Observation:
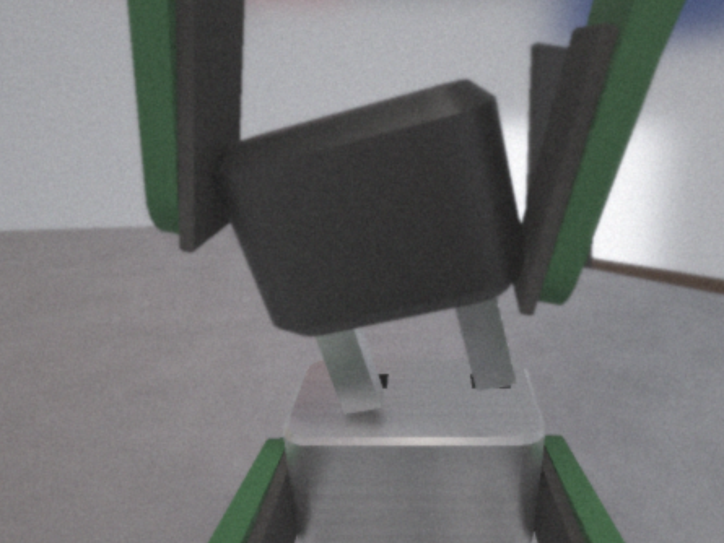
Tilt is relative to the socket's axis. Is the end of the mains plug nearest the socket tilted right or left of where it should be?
right
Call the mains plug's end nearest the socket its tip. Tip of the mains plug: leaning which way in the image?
Right
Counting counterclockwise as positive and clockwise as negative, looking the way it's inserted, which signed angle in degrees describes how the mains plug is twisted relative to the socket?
-3°
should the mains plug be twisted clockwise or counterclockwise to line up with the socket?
counterclockwise
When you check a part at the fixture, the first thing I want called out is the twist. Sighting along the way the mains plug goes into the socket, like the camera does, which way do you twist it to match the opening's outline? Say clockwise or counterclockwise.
counterclockwise
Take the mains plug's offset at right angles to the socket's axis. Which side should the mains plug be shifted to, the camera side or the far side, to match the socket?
The far side, 9 mm.
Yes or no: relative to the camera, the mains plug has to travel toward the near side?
No
